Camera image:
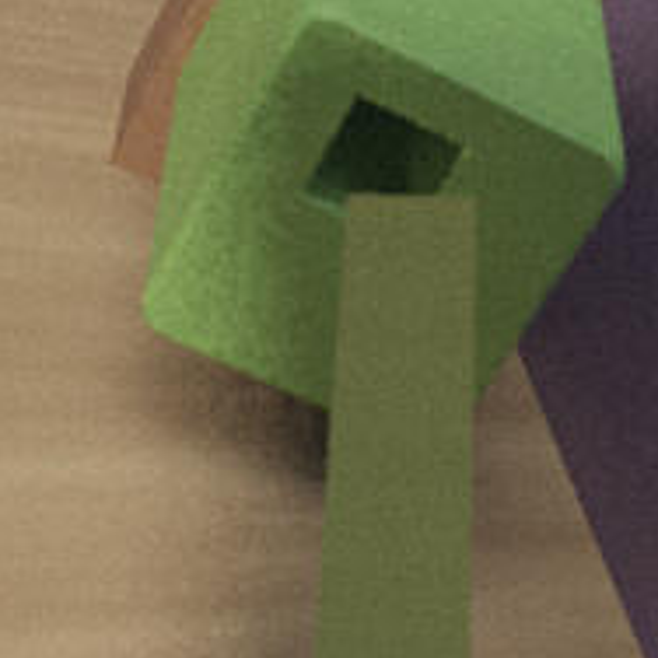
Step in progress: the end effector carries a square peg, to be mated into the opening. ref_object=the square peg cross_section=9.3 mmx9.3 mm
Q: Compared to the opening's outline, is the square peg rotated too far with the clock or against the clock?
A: against
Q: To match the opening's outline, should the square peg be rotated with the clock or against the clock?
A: with
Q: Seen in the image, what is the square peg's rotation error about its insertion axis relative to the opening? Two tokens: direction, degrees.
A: anticlockwise 28
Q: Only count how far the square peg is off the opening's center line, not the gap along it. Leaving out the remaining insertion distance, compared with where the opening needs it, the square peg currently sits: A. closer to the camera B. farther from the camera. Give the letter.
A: A
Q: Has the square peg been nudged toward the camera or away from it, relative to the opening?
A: Toward it
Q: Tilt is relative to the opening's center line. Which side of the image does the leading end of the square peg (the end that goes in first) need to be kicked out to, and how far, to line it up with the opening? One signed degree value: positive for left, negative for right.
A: 2°
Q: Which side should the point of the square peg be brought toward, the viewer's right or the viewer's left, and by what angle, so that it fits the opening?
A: The viewer's left, 2°
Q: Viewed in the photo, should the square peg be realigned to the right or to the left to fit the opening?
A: Left
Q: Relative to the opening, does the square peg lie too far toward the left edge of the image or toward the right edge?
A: It lies too far toward the right edge.
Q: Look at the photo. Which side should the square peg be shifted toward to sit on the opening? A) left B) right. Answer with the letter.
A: A
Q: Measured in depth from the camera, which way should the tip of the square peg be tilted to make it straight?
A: Away from the camera
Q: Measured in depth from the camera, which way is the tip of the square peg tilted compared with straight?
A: Toward the camera
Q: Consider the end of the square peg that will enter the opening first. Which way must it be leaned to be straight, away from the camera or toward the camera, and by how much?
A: Away from the camera, 7°
